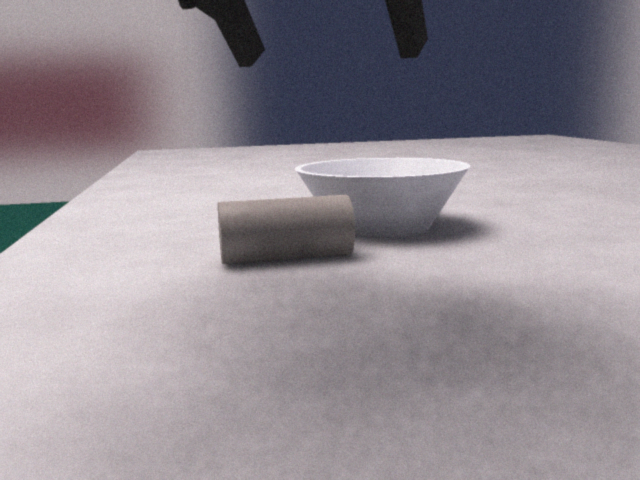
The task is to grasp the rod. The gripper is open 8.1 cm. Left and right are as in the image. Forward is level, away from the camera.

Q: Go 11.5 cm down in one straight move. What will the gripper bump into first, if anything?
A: The rod
